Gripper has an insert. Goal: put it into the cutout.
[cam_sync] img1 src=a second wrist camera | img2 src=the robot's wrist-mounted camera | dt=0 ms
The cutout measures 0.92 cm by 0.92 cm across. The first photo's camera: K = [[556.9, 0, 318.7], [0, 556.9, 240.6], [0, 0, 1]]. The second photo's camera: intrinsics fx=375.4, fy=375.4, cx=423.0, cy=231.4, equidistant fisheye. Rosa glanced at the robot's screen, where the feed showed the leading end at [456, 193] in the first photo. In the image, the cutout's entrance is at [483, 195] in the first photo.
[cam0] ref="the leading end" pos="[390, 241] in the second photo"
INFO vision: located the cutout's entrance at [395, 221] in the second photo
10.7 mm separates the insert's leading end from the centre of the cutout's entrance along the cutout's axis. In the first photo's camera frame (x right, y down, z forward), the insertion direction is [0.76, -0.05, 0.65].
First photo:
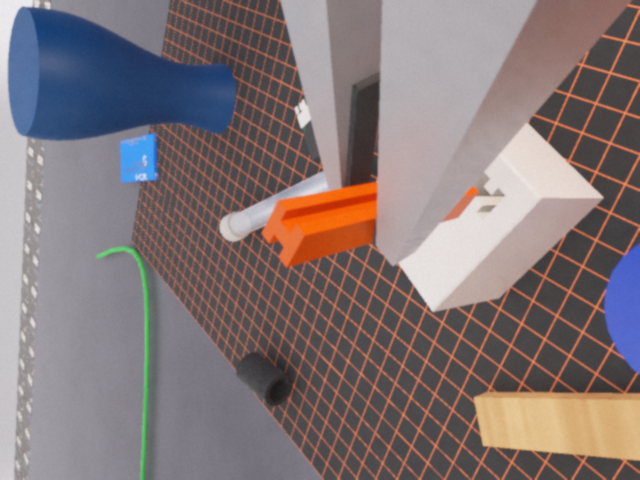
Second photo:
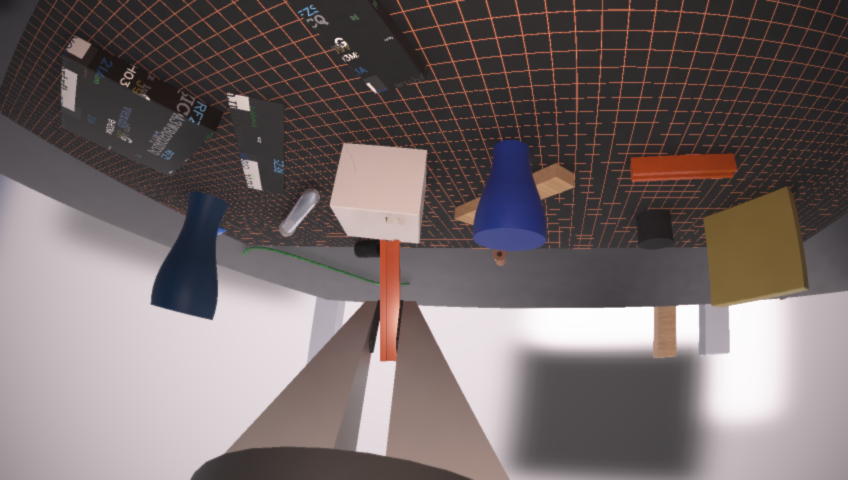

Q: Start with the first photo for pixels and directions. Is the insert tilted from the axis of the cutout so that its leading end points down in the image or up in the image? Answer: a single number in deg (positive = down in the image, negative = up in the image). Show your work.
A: Leading end at [456, 193]
50 mm back along its center line: [307, 228]
If it were straight, that would be at [300, 190]
The difference has a component of 37.5 px down in the image
At about 5.25 px/mm, that's 37.5 / 5.25 = 7.1 mm
Its back end leans asin(7.1 / 50) = 8° that way, so its leading end points up in the image
=> -8
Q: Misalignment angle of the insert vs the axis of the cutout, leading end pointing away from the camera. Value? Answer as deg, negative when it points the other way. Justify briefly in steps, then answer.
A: If it were straight, the insert would be seen about 36° from end-on
It's seen about 34° from end-on
Its back end leans 36 - 34 = 2° towards the camera, so its leading end points away from the camera
=> 2
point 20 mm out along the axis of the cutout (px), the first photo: [435, 195]
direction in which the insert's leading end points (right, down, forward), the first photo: [0.73, -0.19, 0.66]
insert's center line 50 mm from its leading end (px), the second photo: [390, 347]
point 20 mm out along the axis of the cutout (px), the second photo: [389, 260]
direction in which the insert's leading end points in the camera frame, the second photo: [-0.01, -0.97, 0.24]
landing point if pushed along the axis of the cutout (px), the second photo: [393, 220]
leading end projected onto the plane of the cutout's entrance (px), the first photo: [481, 193]
